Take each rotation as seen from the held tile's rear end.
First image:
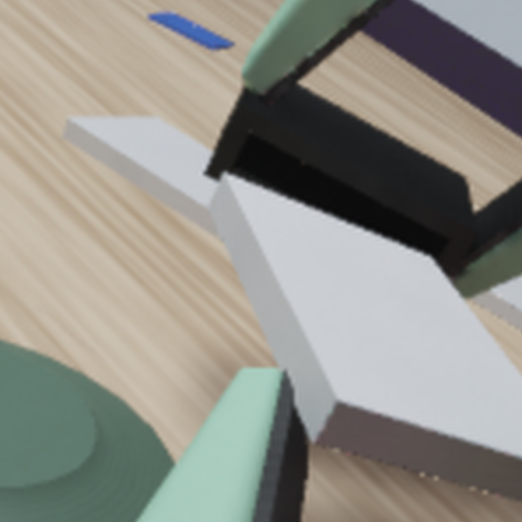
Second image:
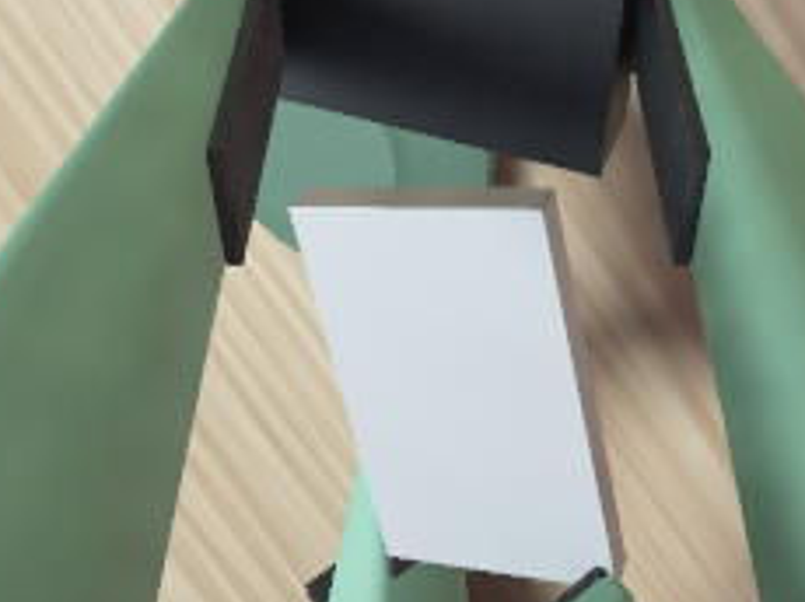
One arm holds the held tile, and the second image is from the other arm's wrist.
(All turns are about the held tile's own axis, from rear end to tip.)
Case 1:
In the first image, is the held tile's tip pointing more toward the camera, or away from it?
Away

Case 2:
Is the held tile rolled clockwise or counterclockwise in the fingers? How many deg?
Clockwise, 31°
